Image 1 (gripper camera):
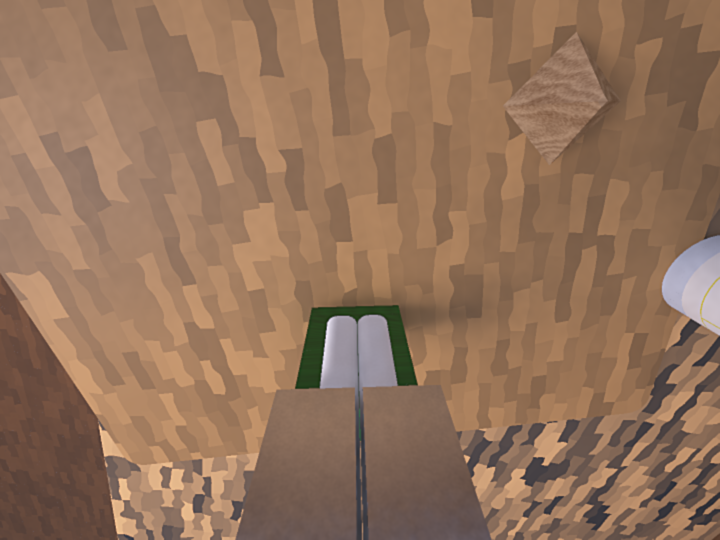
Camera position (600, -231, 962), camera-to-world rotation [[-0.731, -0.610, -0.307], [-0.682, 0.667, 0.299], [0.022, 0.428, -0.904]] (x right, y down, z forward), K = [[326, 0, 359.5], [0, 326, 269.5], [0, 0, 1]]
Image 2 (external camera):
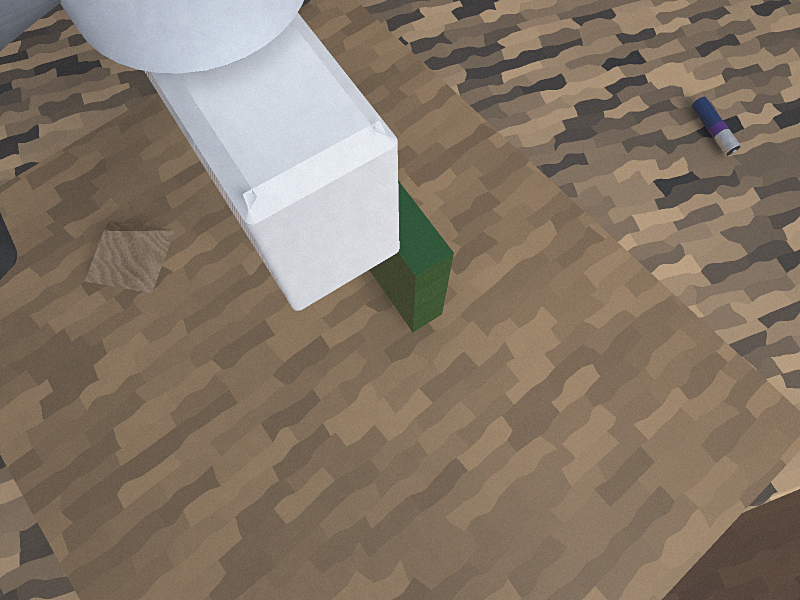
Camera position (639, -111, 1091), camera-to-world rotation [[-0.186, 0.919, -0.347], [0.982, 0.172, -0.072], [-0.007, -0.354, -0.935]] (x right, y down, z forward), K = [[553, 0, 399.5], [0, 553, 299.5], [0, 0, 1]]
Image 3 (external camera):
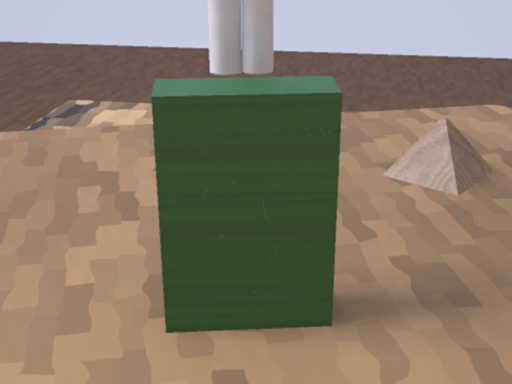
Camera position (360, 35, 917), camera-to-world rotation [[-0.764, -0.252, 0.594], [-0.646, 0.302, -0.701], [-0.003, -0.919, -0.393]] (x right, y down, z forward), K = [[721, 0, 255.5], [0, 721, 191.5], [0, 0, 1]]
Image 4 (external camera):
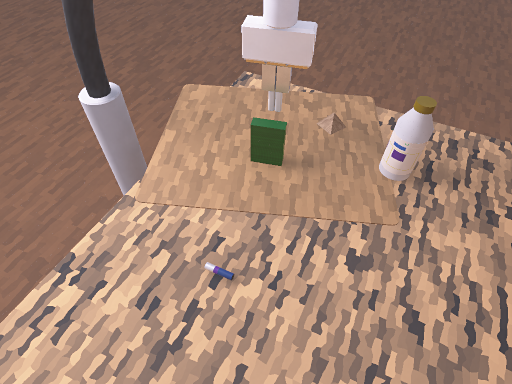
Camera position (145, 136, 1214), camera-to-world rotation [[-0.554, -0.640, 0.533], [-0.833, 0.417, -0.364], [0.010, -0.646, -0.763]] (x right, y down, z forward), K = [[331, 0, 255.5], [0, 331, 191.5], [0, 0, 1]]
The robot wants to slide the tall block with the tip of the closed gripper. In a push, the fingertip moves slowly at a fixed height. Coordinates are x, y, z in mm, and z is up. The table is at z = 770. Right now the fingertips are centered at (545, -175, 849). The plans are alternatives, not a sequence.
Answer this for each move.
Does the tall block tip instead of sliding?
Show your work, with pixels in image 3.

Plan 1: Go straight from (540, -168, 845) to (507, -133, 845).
Center of mass: (246, 207)
Path: (240, 87) to (247, 126)
The push is 75 mm up, and the edge of the base is 11 mm past the center of mass.
Tipping takes table friction over about 0.1, and most tables have more.
Answer: Yes

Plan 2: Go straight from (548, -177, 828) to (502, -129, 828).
Center of mass: (246, 207)
Path: (240, 119) to (249, 180)
The push is 58 mm up, and the edge of the base is 11 mm past the center of mass.
Tipping takes table friction over about 0.2, and most tables have more.
Answer: Yes
